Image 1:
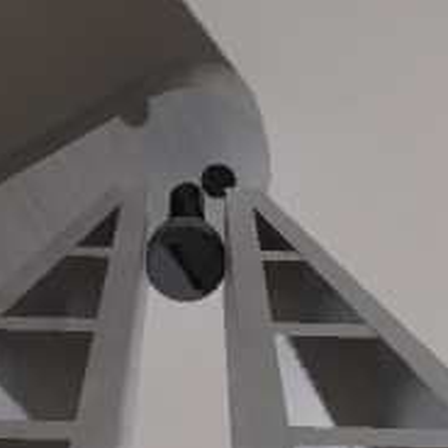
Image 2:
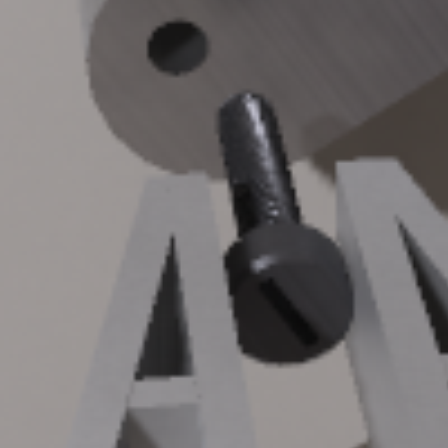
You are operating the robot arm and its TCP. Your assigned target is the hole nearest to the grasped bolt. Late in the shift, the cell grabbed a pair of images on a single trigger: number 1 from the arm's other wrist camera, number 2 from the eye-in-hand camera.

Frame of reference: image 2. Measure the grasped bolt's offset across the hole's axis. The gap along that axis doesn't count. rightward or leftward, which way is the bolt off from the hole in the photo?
rightward
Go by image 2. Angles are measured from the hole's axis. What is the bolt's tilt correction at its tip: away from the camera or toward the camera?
The tip needs 3° toward the camera.
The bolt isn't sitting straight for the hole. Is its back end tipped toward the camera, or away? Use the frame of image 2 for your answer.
Toward
